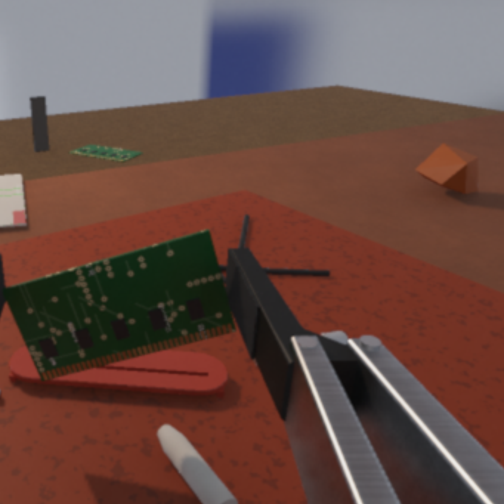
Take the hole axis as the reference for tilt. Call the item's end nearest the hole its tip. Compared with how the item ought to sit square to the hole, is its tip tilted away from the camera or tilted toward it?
Toward it
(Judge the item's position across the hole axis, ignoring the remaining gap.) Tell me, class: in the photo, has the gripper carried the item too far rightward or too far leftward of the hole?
It has carried it too far rightward.
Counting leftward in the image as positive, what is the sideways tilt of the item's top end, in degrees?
16°
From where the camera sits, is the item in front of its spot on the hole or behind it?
in front
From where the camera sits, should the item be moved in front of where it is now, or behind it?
behind
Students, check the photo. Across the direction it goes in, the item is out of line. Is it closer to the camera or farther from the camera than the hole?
Closer
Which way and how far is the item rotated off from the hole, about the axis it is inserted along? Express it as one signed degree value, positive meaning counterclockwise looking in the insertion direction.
+8°
